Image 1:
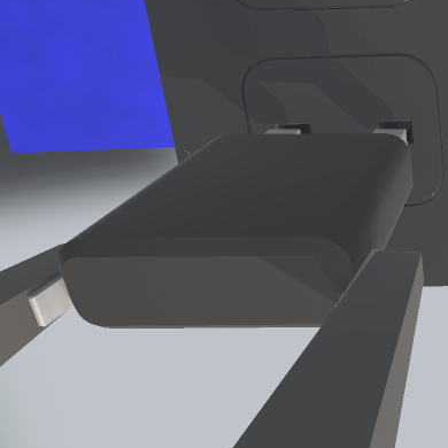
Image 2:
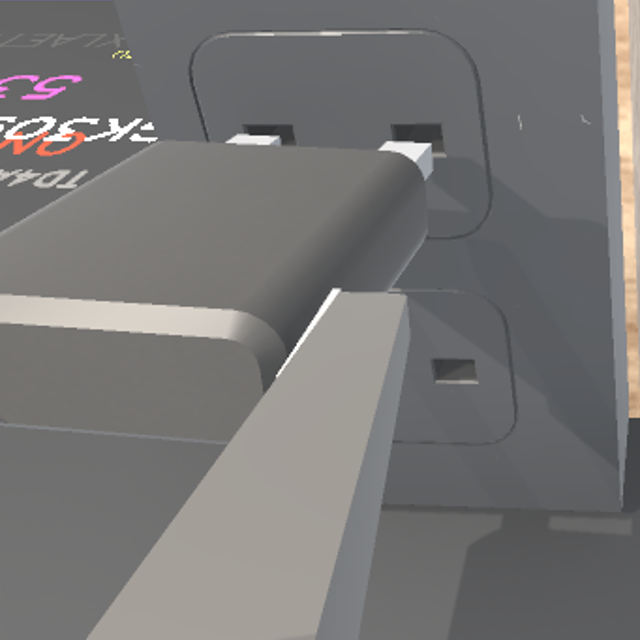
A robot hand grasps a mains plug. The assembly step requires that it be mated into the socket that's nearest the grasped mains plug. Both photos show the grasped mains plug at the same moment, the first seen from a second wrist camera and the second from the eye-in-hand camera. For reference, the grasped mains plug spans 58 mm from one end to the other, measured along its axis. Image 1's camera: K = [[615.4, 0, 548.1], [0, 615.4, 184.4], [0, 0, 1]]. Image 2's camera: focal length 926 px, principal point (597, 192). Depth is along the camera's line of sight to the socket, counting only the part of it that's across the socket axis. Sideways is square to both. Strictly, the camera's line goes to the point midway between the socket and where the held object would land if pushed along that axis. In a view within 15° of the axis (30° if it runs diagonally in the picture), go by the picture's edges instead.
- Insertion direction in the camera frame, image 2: [0.08, -0.50, 0.86]
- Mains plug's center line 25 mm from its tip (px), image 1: (297, 185)
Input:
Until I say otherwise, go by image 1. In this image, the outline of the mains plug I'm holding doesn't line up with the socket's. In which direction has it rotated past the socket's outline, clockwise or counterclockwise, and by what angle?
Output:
Clockwise, 2°.
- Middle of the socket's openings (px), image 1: (344, 133)
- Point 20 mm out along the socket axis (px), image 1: (307, 155)
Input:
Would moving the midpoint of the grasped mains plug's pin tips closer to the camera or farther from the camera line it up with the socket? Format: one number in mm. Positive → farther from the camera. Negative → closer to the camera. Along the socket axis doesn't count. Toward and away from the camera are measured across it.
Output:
0.1
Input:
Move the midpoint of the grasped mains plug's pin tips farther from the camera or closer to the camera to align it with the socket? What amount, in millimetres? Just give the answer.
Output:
0.1 mm farther
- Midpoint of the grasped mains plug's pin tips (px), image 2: (336, 151)
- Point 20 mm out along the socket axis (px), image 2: (293, 212)
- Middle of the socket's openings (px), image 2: (344, 140)
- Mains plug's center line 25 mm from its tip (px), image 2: (254, 222)
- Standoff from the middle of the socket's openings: 3.3 mm
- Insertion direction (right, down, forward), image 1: [0.02, -0.28, 0.96]
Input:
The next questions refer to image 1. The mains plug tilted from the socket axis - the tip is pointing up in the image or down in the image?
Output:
Up
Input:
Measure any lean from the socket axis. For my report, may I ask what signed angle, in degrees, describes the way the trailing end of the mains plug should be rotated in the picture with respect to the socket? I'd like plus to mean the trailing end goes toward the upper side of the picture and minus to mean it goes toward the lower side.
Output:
+8°
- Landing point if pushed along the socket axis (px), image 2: (343, 140)
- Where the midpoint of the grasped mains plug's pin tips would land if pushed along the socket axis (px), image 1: (345, 134)
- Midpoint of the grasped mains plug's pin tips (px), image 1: (339, 137)
